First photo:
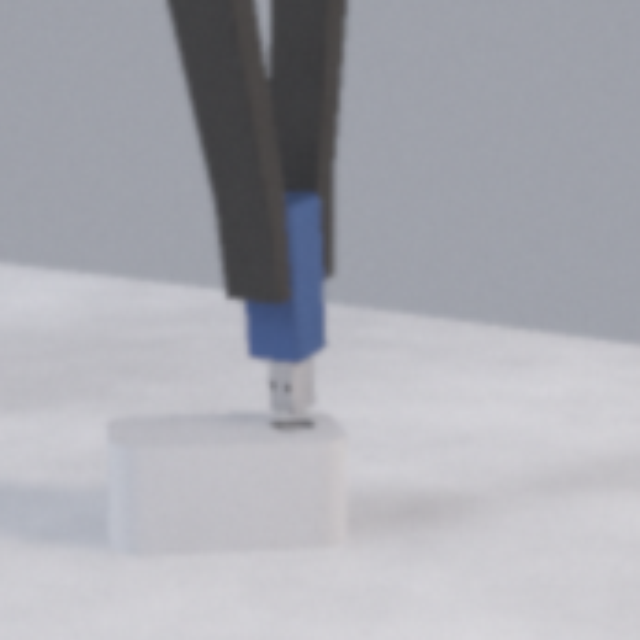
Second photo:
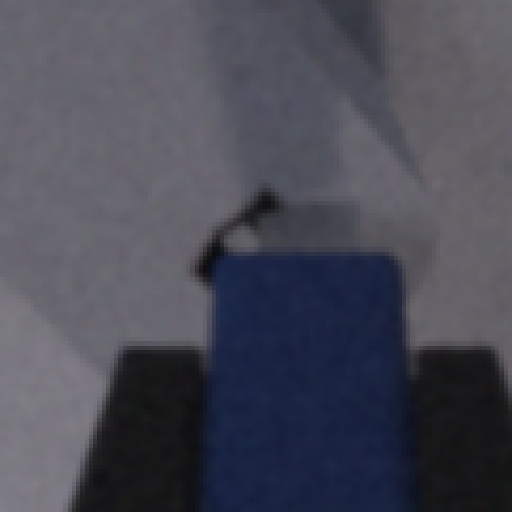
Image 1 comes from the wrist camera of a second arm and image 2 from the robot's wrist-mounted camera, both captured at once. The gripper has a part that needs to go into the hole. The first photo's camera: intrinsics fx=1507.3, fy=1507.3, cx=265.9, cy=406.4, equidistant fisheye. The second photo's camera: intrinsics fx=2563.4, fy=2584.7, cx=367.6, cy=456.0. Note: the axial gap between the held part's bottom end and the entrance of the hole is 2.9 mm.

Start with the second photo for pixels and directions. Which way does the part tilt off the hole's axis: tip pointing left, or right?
right

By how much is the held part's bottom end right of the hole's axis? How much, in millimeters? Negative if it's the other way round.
+3.7

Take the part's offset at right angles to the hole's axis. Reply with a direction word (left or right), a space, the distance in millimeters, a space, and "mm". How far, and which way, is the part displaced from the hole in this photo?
right 3.7 mm

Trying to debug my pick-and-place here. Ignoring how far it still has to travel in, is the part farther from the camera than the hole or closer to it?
Closer

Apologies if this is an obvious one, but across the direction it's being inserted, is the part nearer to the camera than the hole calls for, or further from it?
nearer

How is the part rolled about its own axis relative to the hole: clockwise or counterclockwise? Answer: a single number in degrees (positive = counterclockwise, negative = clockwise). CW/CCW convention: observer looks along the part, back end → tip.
-38

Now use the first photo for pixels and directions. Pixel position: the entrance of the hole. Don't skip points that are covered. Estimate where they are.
[293, 425]

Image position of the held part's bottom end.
[290, 407]

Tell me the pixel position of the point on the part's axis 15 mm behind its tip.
[286, 339]

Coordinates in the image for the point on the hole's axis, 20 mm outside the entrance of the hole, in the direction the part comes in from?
[293, 330]

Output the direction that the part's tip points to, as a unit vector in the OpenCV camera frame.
[0.06, 0.94, 0.34]

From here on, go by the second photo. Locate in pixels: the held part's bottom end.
[308, 252]

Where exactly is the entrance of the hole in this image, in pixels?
[260, 265]

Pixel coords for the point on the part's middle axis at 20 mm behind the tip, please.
[308, 392]

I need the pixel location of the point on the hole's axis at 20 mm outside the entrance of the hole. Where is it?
[296, 400]

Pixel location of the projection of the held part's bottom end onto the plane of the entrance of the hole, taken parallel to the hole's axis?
[303, 234]

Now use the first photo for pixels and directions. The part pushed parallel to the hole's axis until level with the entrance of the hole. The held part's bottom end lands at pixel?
[290, 420]
